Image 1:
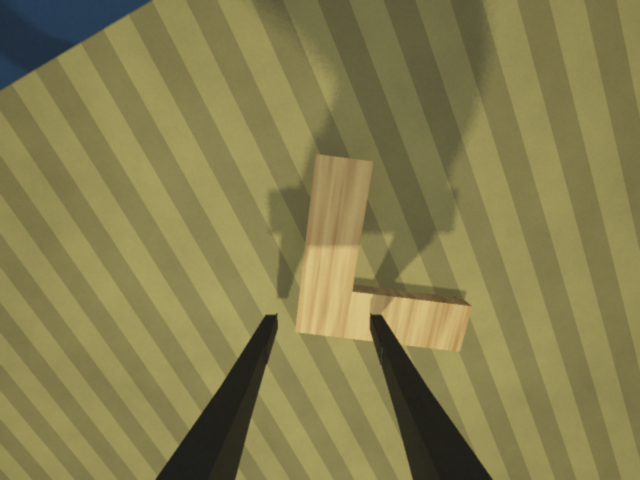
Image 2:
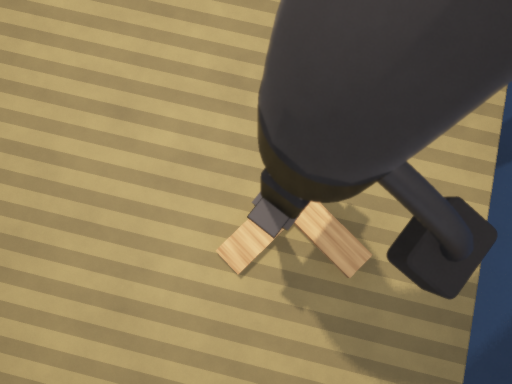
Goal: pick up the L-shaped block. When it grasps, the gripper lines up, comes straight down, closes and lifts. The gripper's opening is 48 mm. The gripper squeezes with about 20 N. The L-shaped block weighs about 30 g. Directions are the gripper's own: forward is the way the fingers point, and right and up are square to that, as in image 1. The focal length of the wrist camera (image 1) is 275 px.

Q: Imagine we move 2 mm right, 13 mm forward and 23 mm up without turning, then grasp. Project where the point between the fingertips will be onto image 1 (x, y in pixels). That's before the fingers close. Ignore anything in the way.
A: (326, 270)

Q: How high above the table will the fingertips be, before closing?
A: 7 mm

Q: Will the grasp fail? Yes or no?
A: No

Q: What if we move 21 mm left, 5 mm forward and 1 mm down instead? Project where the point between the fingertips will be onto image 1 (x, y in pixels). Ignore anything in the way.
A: (285, 317)

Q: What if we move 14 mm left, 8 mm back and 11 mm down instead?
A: (296, 348)
